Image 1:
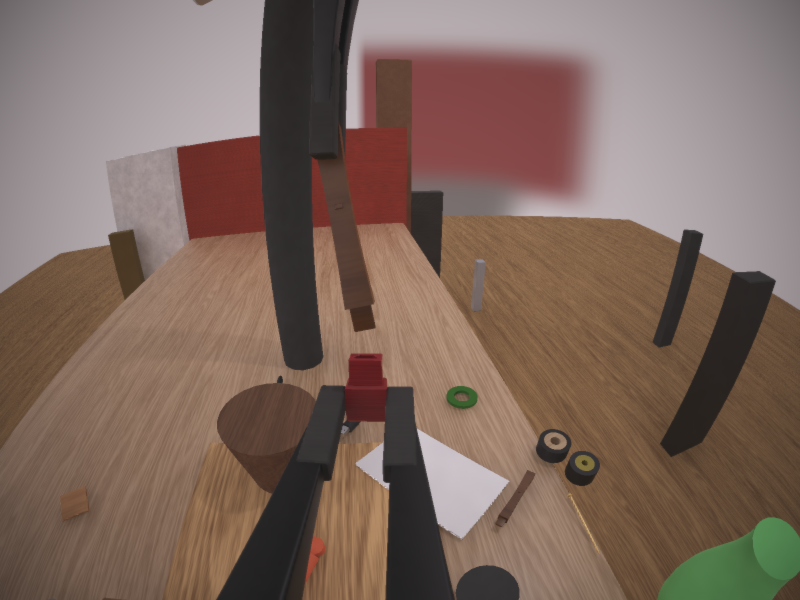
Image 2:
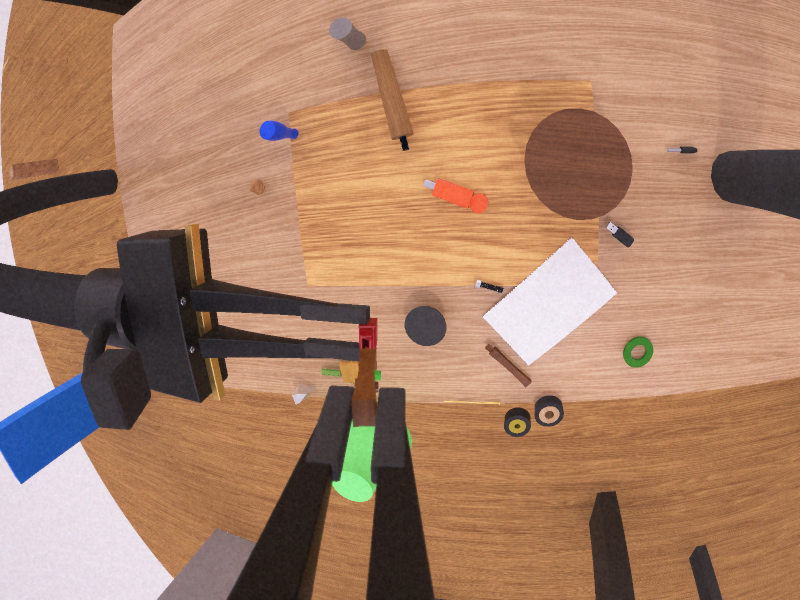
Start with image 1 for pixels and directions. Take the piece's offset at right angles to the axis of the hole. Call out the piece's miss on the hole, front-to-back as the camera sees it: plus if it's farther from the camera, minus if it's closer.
+2 mm

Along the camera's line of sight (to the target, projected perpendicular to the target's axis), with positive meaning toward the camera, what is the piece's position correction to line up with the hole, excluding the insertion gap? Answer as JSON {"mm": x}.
{"mm": 2}

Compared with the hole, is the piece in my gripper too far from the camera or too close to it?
It's too far from the camera.

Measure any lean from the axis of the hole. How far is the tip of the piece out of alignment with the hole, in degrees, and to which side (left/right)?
10.7 degrees, right

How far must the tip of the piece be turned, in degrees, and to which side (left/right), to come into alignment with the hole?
10.7 degrees, left

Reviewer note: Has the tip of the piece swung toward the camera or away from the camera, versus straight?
The tip has swung 5.2° toward the camera.
